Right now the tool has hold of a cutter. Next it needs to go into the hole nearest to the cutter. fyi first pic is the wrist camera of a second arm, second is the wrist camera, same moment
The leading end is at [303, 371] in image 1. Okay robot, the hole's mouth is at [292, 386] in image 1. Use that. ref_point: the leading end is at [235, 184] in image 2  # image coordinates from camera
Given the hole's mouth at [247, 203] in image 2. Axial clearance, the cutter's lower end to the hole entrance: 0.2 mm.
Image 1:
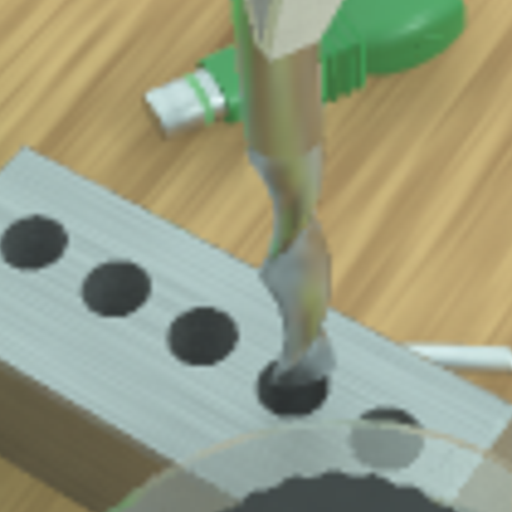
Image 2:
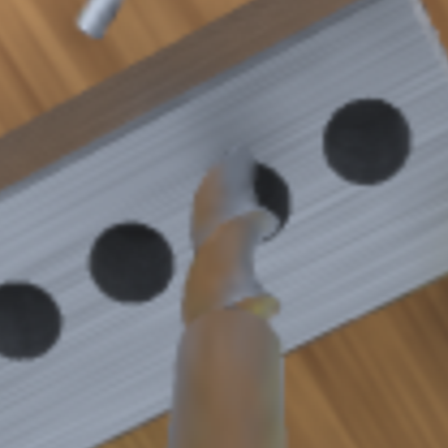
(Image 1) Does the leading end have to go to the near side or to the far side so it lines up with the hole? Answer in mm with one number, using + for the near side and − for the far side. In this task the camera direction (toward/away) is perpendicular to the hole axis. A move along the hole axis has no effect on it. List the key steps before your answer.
Image 1: leading end at [303, 371], hole at [292, 386]
Image 2: leading end at [235, 184], hole at [247, 203]
Let g be the gap along the axis, d the offset away from image 1's camera, and s the offset to the right in image 1
s ≈ 1.4 mm
In image 1 it looks 1.7 mm out along the axis: 0.56 g + 0.83 d = 1.7
In image 2 it looks -1.1 mm across the axis (right is positive): -0.9 d + 0.44 s = -1.1
Solving: g = 0.2 mm, d = 1.9 mm
Answer: 1.9

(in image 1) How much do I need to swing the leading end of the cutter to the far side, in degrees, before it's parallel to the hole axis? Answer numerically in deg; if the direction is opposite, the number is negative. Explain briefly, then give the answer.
If it were straight, the cutter would be seen about 34° from end-on
It's seen about 35° from end-on
Its rear end leans 35 - 34 = 1° to the far side, so its leading end points to the near side
Answer: 1

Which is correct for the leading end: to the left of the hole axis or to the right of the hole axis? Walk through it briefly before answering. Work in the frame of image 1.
Leading end at [303, 371], hole at [292, 386]
Gap along the axis ≈ 0.2 mm
Pushed straight in, it lands at [303, 372]
Its miss has a component of 11.5 px right
Scale that way ≈ 8.24 px/mm
Offset = 11.5 / 8.24 = 1.4 mm
Answer: Right

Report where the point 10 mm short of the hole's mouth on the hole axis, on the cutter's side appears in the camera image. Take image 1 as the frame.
[289, 339]

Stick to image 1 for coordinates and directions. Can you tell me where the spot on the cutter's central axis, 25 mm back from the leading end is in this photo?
[293, 243]

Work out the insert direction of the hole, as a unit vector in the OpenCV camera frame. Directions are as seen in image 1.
[0.05, 0.66, 0.75]

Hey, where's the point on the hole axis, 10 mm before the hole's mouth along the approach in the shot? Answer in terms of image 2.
[248, 236]

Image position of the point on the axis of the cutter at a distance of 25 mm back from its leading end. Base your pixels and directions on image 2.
[232, 271]

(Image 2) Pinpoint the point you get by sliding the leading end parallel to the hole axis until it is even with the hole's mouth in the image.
[235, 184]

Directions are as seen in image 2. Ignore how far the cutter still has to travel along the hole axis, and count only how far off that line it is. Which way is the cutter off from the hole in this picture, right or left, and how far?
Left, 1.1 mm
